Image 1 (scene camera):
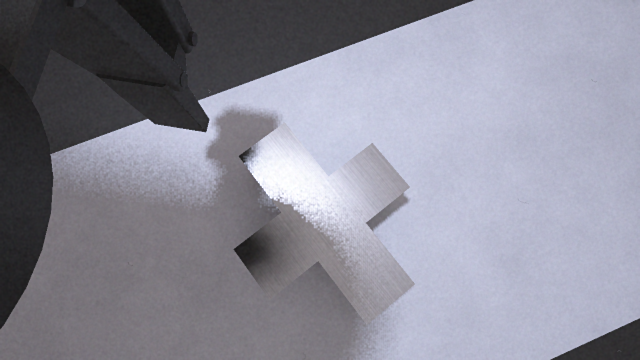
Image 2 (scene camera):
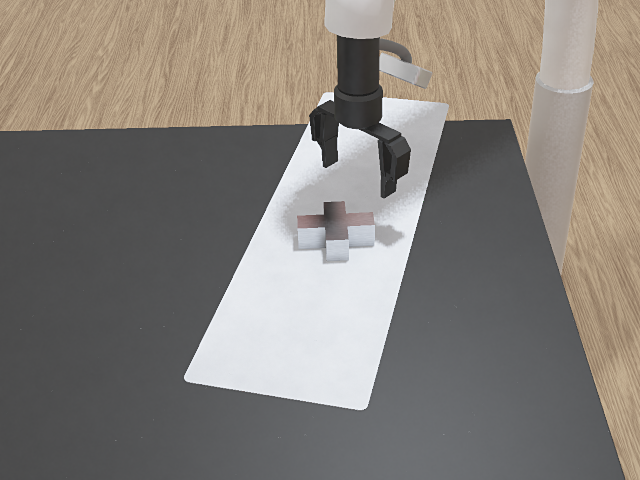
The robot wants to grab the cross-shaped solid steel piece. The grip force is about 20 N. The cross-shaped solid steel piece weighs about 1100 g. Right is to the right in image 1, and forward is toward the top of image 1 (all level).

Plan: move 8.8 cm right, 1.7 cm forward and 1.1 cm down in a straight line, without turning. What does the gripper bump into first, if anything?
Nothing
